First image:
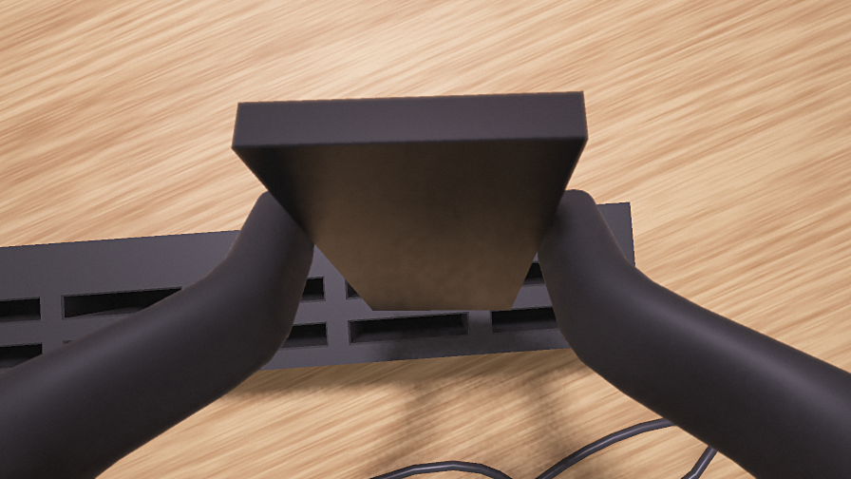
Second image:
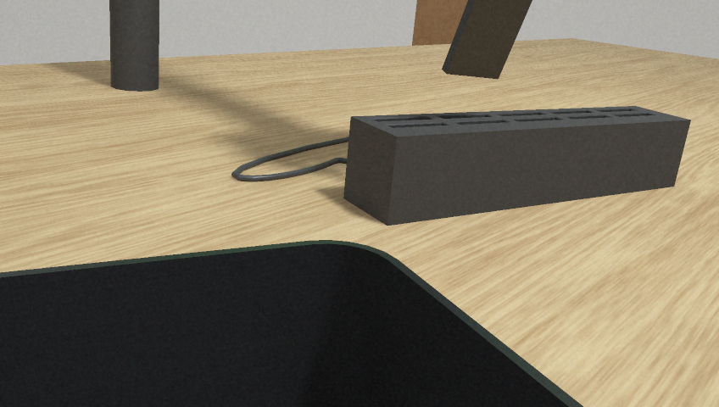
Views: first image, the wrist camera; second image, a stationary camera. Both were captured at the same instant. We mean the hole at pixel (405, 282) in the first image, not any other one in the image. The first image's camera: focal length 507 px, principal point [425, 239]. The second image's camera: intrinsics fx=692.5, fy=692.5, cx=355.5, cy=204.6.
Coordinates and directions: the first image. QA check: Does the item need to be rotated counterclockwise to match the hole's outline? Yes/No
Yes
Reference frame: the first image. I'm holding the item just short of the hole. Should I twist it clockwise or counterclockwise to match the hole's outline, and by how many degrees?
Counterclockwise, 4.1 degrees.
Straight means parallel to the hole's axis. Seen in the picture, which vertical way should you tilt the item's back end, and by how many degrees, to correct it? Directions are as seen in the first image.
Down, 17.2°
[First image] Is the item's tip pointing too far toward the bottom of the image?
Yes
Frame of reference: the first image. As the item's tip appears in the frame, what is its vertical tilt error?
Tip tilted down
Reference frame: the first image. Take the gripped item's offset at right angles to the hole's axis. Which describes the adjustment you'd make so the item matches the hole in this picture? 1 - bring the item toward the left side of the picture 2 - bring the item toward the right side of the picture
1
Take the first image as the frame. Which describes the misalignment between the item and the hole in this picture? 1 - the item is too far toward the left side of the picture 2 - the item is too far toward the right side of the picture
2
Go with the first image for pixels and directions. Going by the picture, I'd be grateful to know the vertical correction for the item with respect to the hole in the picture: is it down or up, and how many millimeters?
Up, 3.0 mm
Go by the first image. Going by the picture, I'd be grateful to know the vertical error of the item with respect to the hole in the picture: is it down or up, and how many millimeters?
Down, 3.0 mm
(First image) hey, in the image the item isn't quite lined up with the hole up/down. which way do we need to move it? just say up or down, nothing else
up
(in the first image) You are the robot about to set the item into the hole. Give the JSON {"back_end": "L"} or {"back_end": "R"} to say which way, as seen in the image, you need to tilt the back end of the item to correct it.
{"back_end": "R"}
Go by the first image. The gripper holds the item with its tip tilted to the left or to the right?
The tip is tilted to the right.
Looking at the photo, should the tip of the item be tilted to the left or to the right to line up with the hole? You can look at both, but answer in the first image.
To the left.
